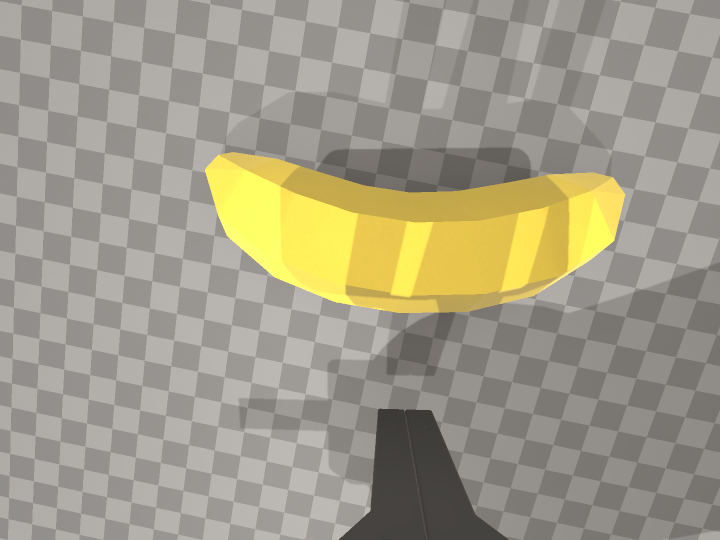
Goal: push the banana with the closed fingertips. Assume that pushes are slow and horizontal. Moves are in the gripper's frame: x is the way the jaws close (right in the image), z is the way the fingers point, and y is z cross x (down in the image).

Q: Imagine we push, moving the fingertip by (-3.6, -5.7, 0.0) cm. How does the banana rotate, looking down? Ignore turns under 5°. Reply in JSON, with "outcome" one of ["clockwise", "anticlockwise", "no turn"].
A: {"outcome": "clockwise"}

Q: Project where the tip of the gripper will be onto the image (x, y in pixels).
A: (279, 239)

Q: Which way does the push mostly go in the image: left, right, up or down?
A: up
